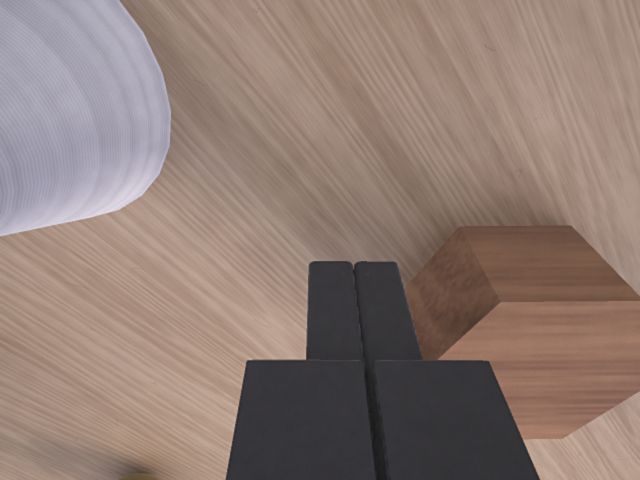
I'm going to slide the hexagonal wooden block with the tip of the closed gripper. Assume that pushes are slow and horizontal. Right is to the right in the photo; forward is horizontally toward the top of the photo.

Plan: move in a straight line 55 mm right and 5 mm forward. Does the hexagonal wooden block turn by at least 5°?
Yes

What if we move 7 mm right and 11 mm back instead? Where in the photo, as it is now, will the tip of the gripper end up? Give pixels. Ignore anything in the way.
(373, 312)

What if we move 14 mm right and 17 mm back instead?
(394, 327)
